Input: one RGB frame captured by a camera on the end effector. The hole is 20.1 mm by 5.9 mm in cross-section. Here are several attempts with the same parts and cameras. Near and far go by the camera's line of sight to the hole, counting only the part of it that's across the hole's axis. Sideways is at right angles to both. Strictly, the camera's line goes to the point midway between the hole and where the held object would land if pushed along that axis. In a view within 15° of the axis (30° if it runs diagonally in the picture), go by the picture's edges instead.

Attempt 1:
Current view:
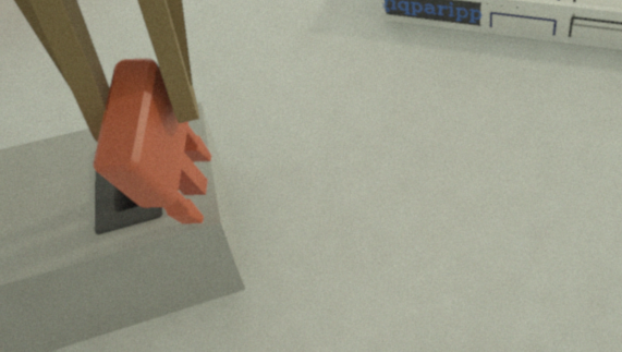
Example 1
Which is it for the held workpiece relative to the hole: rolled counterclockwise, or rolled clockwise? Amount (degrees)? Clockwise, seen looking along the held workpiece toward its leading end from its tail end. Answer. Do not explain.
clockwise, 18.7 degrees
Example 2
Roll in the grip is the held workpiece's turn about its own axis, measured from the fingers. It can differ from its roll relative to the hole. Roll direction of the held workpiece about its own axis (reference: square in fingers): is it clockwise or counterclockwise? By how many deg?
clockwise, 17.0 degrees
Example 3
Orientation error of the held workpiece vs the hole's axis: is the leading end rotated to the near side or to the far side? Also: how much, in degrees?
far side, 18.9 degrees
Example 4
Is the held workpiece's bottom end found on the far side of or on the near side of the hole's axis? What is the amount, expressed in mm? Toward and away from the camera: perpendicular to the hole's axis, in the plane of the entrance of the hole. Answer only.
near side, 15.5 mm

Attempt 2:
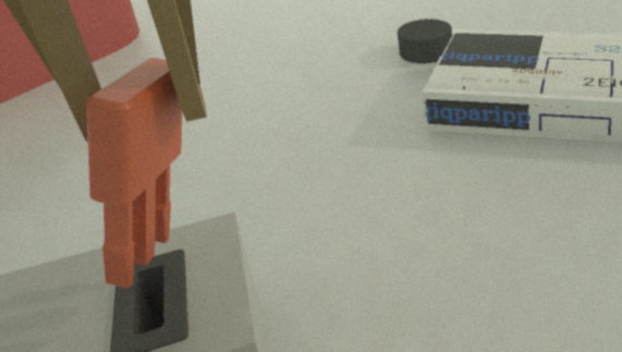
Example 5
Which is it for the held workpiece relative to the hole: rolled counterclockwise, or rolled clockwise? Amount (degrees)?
clockwise, 26.7 degrees
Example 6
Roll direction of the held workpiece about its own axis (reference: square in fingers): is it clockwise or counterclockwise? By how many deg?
clockwise, 26.7 degrees
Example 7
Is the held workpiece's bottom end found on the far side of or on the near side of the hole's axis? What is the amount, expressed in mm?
far side, 2.3 mm

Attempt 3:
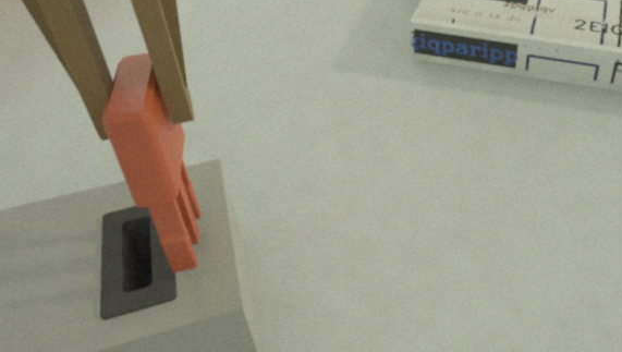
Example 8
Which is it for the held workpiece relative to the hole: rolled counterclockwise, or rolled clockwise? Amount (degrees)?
clockwise, 5.8 degrees
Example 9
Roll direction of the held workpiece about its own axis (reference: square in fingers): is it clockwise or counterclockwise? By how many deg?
clockwise, 6.6 degrees
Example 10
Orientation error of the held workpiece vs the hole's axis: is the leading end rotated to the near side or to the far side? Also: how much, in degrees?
near side, 6.8 degrees

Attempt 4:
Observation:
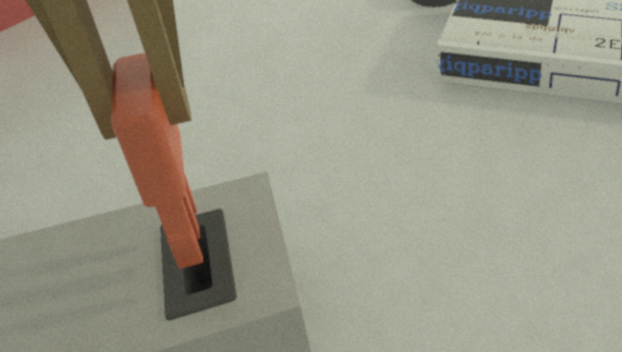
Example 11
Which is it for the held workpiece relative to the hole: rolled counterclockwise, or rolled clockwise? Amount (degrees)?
0.0 degrees
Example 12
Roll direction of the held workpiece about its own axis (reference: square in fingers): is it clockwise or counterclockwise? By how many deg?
0.0 degrees
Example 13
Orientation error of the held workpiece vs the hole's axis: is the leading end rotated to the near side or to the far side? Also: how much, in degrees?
0.0 degrees
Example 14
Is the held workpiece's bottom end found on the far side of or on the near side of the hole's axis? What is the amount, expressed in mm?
0.0 mm

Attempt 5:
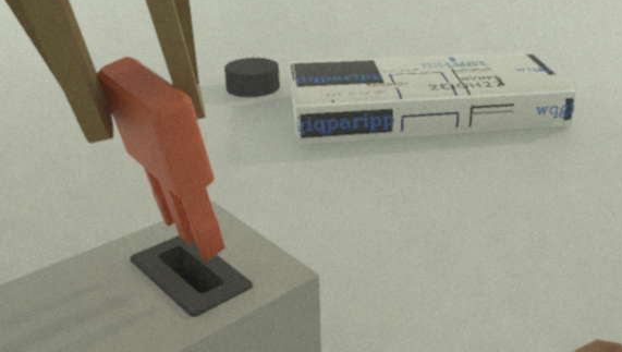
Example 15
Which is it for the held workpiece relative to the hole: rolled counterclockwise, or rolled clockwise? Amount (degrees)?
counterclockwise, 0.6 degrees
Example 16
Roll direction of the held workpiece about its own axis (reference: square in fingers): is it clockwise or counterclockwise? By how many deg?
counterclockwise, 27.6 degrees
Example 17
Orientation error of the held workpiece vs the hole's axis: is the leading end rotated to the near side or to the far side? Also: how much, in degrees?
far side, 12.7 degrees
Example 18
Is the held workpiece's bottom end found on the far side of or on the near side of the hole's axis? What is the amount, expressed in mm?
far side, 0.9 mm

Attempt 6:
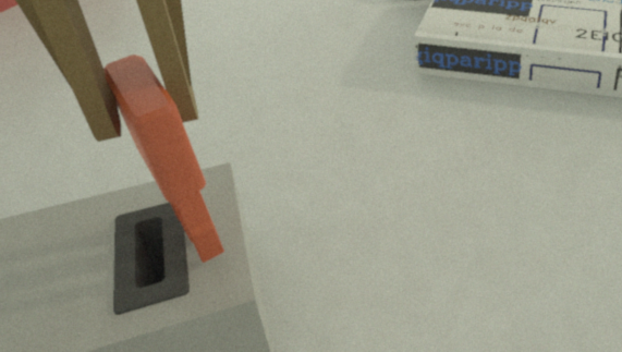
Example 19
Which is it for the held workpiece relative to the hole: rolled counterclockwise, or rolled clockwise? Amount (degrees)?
counterclockwise, 15.3 degrees
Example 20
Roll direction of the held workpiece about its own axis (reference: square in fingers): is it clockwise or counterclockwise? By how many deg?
counterclockwise, 15.3 degrees

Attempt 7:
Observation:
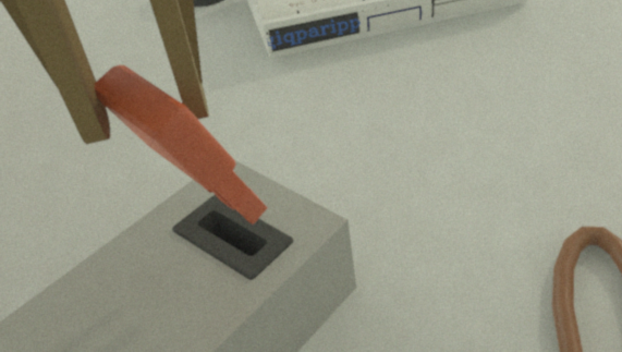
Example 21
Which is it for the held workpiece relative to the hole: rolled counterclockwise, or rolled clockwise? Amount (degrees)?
clockwise, 5.1 degrees
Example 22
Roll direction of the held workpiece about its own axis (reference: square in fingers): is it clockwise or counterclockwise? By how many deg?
counterclockwise, 32.4 degrees
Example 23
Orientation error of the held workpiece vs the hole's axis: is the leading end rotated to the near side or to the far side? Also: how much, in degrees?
far side, 11.2 degrees
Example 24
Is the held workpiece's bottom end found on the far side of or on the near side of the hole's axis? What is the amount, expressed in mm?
near side, 4.8 mm

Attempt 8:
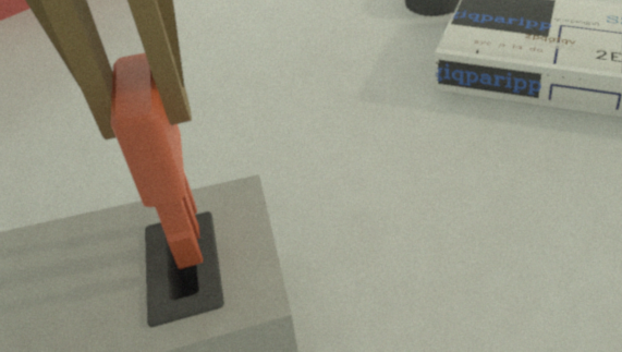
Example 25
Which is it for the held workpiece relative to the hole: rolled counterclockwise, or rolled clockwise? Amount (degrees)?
clockwise, 0.3 degrees
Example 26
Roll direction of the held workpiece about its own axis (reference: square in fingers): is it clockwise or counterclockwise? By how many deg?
clockwise, 0.3 degrees
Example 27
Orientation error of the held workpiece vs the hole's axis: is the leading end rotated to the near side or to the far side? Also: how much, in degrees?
far side, 0.5 degrees
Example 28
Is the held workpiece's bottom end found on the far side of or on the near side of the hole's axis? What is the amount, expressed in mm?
far side, 5.0 mm
